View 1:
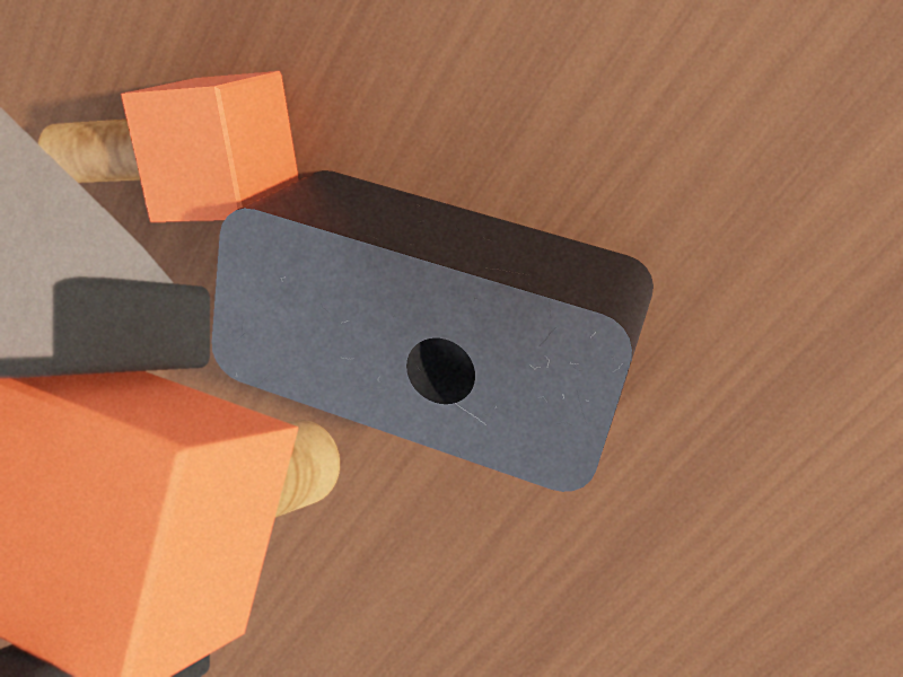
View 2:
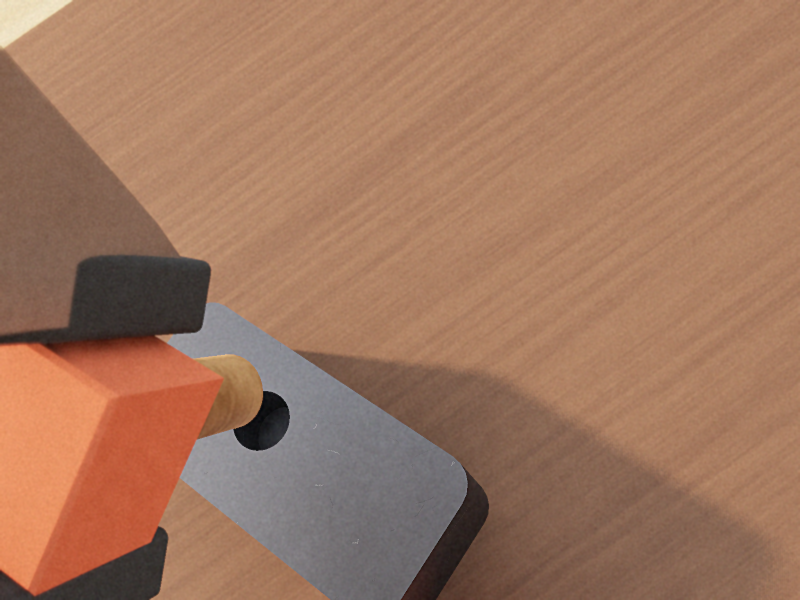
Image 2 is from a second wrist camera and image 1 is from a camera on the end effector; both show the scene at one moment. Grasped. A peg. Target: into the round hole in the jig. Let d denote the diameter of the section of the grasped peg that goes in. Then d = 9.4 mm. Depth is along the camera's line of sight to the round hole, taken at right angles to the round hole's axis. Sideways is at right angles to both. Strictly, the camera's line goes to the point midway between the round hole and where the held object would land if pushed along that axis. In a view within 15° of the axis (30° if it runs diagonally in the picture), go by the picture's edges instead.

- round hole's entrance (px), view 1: (440, 371)
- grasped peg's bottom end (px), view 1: (301, 462)
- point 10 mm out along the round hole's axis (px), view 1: (414, 404)
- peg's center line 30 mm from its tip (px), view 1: (118, 511)
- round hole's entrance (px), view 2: (261, 420)
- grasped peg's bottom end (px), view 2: (230, 391)
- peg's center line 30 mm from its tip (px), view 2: (56, 427)
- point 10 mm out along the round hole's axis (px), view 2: (235, 405)
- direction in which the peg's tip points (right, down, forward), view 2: [0.32, 0.00, 0.95]
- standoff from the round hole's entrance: 26.3 mm
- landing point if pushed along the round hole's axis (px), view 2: (301, 435)
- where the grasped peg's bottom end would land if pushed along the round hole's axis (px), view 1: (389, 366)

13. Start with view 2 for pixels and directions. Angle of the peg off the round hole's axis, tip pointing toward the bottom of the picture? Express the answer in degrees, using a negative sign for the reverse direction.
-21

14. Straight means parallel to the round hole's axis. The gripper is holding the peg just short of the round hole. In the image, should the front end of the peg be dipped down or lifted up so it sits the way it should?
down

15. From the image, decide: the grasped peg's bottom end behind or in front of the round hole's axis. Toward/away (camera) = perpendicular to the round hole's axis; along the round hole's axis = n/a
in front
